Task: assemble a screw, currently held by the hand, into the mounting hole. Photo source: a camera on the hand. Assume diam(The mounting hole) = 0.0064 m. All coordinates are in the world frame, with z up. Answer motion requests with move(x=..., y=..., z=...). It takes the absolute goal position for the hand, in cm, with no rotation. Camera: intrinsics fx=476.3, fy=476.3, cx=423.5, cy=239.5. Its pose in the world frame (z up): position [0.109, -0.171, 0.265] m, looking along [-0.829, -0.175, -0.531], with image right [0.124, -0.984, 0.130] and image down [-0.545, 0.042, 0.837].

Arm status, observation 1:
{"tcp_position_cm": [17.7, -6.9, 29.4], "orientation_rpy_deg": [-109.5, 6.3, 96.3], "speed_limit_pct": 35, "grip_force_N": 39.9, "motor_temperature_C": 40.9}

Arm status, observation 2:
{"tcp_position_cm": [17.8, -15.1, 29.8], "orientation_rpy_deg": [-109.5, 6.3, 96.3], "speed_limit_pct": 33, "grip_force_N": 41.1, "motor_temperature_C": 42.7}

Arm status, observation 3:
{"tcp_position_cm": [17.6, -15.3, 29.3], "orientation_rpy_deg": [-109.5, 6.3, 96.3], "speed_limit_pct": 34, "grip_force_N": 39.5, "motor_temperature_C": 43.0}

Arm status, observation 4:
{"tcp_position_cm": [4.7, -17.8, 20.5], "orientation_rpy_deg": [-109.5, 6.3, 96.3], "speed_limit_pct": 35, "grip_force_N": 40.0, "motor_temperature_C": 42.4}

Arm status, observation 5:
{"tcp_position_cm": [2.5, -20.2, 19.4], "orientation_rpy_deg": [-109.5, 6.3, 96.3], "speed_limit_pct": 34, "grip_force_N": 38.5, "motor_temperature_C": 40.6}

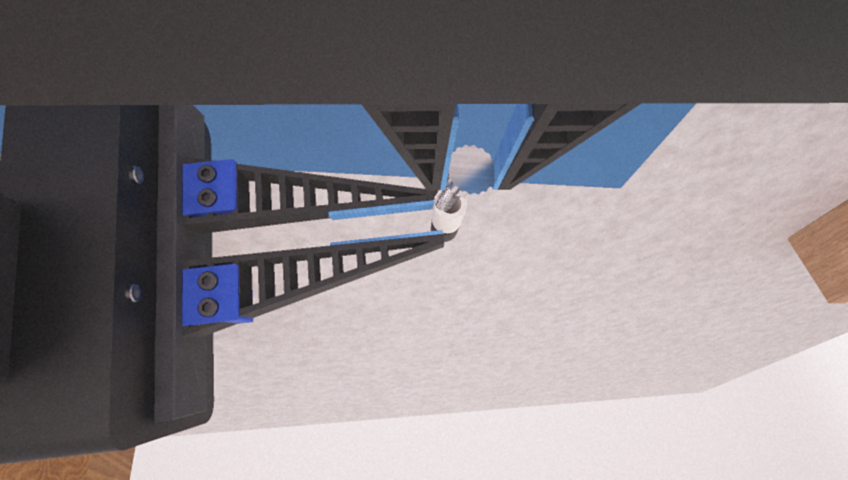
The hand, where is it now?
[2.5, -20.2, 19.4]

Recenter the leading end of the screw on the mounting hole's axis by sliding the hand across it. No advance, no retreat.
move(x=2.6, y=-20.5, z=19.3)

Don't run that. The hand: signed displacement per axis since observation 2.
[-15.3, -5.1, -10.4]
